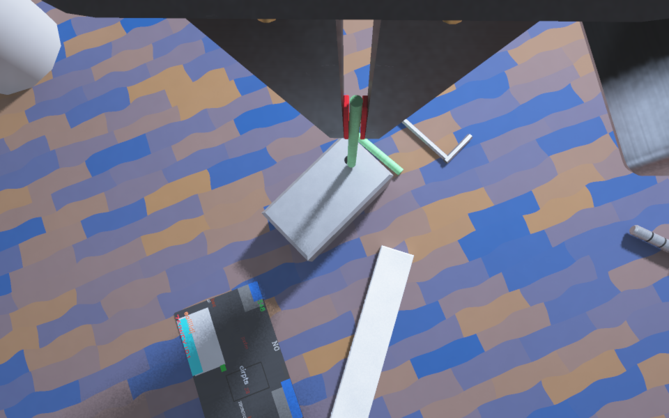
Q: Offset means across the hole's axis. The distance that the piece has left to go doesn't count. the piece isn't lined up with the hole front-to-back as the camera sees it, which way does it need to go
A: back, away from the camera

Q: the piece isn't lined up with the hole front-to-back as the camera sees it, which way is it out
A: forward, toward the camera

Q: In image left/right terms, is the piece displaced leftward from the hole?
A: No

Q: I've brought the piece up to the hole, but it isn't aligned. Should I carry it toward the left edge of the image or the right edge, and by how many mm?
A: The left edge, 1.4 mm

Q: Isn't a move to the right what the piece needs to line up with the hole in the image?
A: No

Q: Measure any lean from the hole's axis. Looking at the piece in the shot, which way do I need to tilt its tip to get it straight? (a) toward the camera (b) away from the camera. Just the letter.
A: b

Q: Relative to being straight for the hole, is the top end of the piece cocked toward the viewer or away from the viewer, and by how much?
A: Away from the viewer, 2°
